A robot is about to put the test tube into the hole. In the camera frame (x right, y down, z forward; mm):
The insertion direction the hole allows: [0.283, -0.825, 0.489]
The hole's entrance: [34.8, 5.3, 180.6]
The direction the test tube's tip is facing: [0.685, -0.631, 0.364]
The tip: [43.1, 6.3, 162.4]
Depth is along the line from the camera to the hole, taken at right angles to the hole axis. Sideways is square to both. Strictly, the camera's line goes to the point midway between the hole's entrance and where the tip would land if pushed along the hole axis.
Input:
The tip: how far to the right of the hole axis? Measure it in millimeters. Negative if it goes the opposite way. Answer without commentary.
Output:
12.2

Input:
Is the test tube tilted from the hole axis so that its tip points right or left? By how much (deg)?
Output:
right, 27°

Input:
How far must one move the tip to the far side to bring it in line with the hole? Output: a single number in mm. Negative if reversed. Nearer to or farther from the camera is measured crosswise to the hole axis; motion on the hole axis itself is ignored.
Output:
14.1
